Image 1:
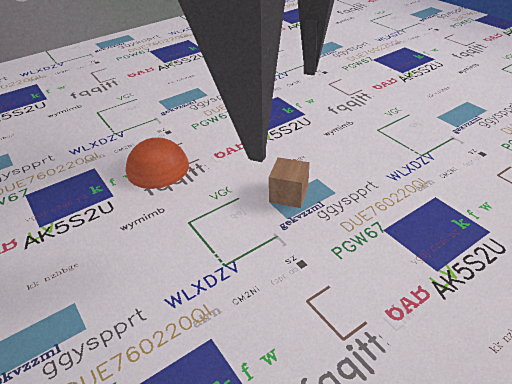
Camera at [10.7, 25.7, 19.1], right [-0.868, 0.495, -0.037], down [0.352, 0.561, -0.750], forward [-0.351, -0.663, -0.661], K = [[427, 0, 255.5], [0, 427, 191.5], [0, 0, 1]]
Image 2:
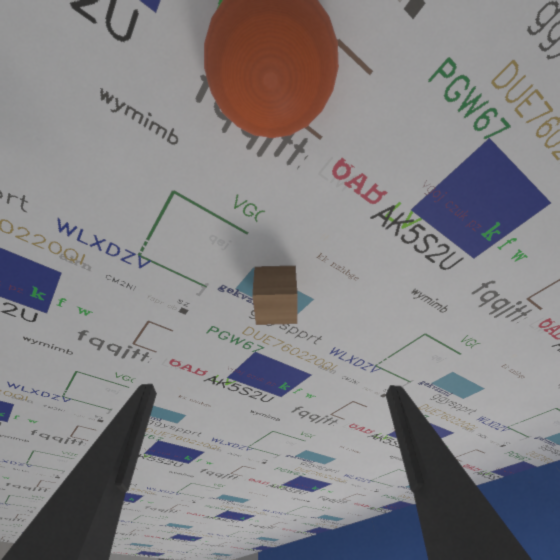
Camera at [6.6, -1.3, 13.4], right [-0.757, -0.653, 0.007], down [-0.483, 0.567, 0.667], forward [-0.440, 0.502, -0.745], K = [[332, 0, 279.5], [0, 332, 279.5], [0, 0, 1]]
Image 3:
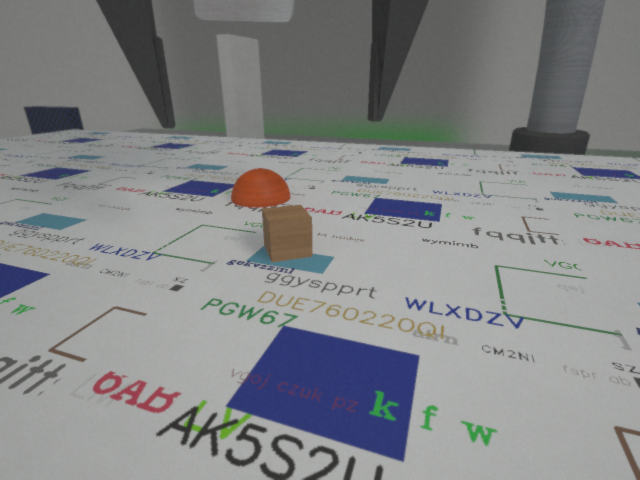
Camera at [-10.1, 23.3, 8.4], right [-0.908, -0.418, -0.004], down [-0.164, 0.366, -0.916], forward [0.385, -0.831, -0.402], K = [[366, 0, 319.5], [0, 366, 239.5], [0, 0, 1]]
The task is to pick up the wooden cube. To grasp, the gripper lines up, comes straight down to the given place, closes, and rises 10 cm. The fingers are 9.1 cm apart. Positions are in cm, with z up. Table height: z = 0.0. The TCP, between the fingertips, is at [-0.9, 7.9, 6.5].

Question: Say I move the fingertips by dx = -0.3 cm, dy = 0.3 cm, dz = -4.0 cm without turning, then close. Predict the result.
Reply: The fingers miss it, and close on air.

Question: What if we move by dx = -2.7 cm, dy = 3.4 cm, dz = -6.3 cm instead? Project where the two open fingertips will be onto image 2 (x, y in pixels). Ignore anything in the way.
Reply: [197, 332] and [344, 333]

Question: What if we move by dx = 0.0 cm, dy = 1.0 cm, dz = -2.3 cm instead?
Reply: [159, 350] and [357, 352]

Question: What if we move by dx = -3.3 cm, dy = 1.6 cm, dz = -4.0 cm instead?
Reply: [216, 353] and [381, 354]

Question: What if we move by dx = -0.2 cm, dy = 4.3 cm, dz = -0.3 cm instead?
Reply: [117, 421] and [312, 422]

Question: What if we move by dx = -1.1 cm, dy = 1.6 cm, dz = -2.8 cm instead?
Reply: [176, 357] and [360, 358]

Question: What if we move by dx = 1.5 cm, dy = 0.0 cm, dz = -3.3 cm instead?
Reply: [145, 309] and [349, 311]
